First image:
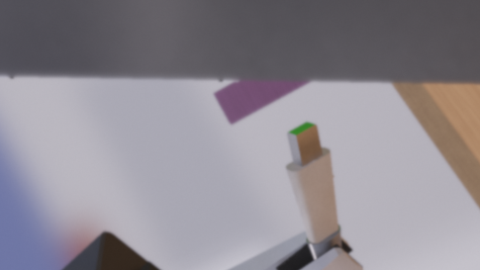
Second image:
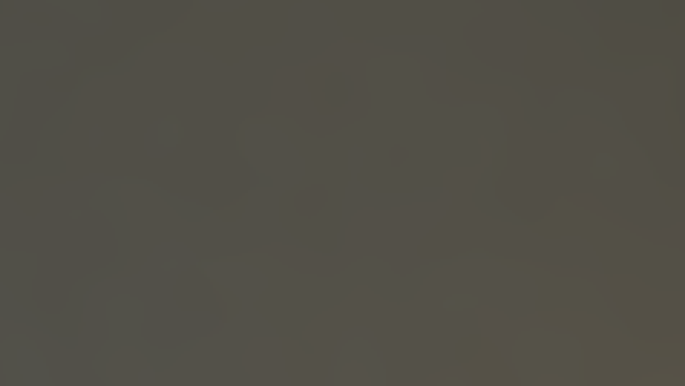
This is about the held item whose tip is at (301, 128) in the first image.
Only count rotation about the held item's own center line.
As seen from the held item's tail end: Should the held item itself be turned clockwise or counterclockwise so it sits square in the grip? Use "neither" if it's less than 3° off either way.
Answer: Counterclockwise
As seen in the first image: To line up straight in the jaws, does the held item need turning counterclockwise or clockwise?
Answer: Clockwise
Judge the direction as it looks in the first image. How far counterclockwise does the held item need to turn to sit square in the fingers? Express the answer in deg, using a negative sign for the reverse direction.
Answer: -30
